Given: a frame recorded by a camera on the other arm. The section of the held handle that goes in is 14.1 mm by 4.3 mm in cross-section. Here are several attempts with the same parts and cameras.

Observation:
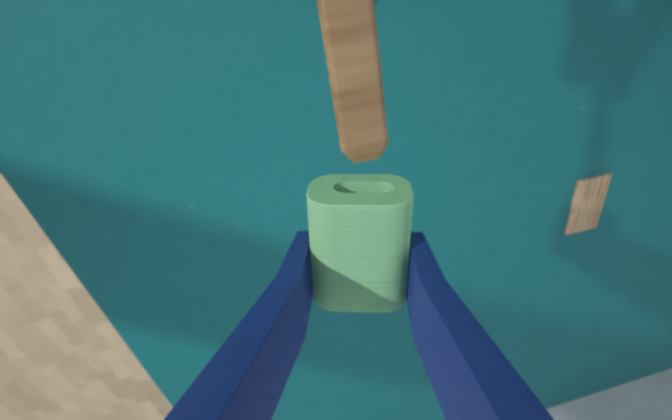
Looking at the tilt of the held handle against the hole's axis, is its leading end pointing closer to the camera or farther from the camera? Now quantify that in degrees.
1° farther
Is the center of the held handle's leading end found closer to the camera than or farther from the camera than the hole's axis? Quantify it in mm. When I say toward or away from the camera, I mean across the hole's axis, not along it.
3.8 mm farther
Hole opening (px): [363, 187]
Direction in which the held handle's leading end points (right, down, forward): [0.16, 0.87, 0.46]

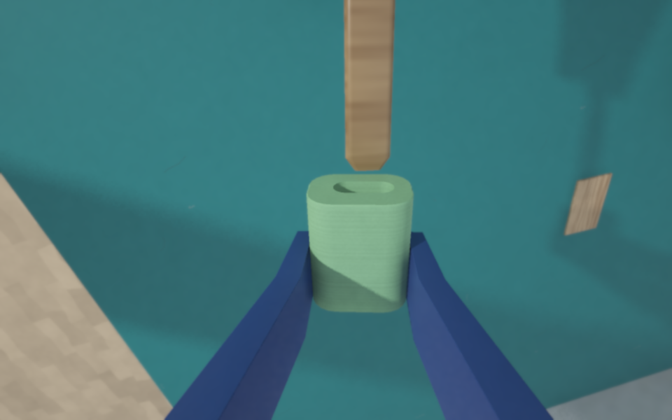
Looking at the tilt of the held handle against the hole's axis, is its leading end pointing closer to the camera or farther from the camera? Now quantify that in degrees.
5° closer
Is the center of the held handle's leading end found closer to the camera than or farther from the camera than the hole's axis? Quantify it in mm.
10.1 mm farther
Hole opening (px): [363, 187]
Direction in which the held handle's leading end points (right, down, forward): [0.02, 0.93, 0.37]

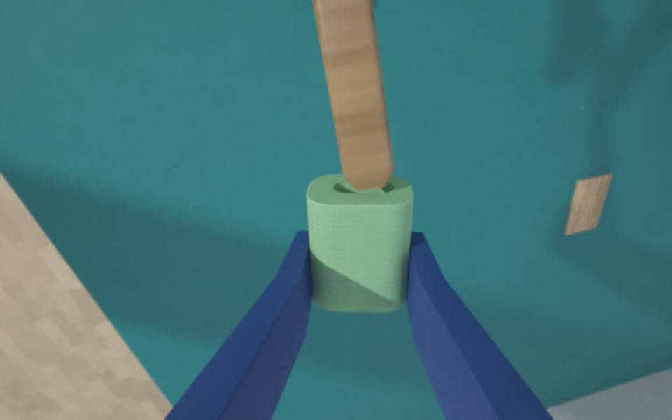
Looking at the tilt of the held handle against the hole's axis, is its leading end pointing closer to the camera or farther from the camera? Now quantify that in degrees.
6° closer
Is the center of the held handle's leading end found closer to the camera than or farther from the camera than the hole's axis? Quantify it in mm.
5.8 mm closer
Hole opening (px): [363, 187]
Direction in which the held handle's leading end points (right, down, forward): [0.18, 0.92, 0.34]

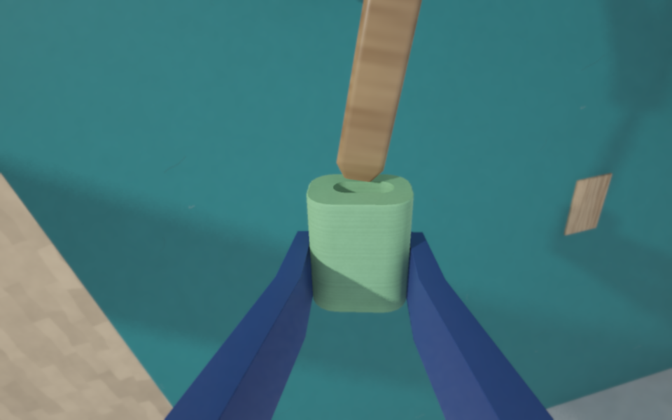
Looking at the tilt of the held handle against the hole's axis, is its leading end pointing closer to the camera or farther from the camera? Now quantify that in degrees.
1° closer
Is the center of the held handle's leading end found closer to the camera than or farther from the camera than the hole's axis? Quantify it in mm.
1.6 mm farther
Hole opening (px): [363, 187]
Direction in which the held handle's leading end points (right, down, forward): [-0.16, 0.88, 0.44]

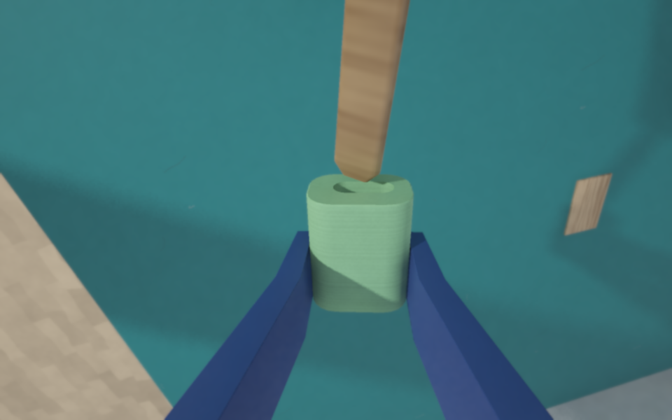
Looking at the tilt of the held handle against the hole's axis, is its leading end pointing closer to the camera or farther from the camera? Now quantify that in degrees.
17° farther
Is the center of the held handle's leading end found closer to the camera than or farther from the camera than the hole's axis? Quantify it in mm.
0.2 mm farther
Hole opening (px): [363, 187]
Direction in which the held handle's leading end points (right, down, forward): [-0.06, 0.72, 0.69]

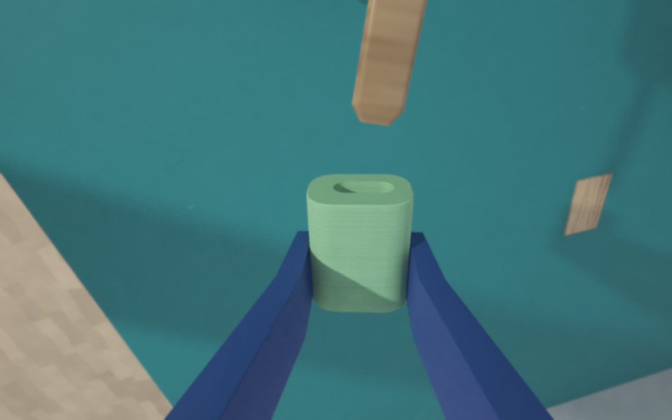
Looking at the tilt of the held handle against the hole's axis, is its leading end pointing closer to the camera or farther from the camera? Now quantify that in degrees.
4° closer
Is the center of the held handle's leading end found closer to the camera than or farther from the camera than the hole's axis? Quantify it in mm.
1.0 mm closer
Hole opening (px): [363, 187]
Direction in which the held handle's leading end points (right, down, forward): [-0.14, 0.90, 0.40]

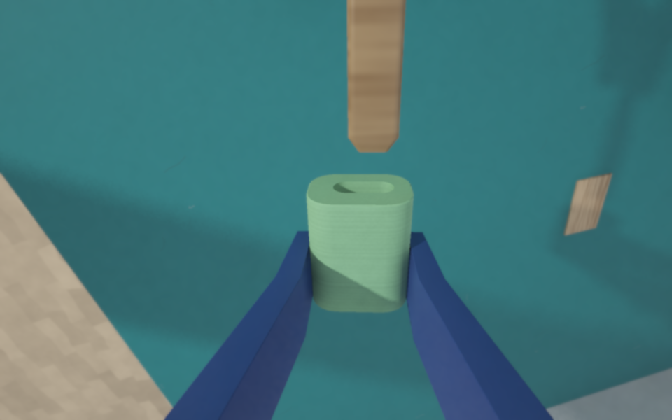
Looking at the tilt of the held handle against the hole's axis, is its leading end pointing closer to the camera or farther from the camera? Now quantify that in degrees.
0°
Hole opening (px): [363, 187]
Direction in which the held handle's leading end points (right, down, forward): [0.02, 0.89, 0.45]

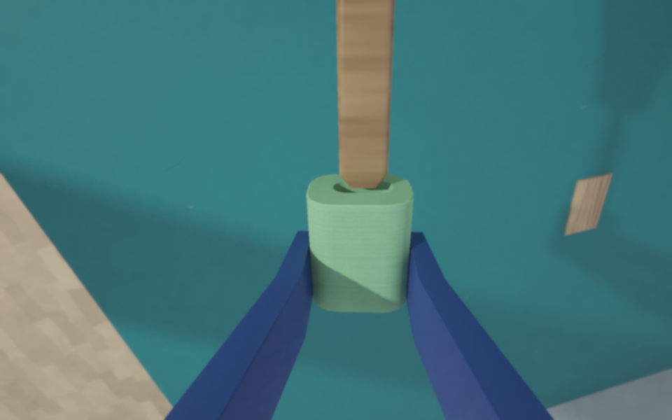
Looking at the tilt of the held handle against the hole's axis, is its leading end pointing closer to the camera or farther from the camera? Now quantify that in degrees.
0°
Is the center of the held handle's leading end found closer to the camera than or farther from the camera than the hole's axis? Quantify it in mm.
0.0 mm
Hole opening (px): [363, 187]
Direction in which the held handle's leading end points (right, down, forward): [0.02, 0.89, 0.45]
